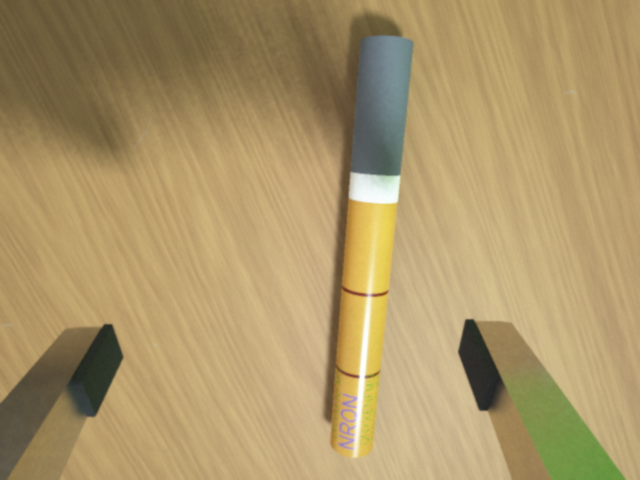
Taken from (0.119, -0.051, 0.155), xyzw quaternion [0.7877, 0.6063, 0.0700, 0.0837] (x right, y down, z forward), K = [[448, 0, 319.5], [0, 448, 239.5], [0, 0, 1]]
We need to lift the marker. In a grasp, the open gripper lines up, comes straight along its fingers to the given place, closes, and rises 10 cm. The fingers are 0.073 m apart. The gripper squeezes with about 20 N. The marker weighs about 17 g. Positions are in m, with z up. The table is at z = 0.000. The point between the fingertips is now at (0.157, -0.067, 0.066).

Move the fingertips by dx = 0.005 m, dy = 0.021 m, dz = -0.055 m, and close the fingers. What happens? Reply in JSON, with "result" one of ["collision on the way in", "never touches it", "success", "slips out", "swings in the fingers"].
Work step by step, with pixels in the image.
Open fingertips: (254, 265) and (472, 262)
Their height above the table: 0.011 m
Way in: clear.
The fingers overlap it by 0.007 m from their tips.
Width at the pads: 0.015 m
Once gripped, the pads press on it about 15° from head-on.
Weight: about 17 g
Center of mass: (367, 261)
The pads can hold that.
Answer: {"result": "success"}
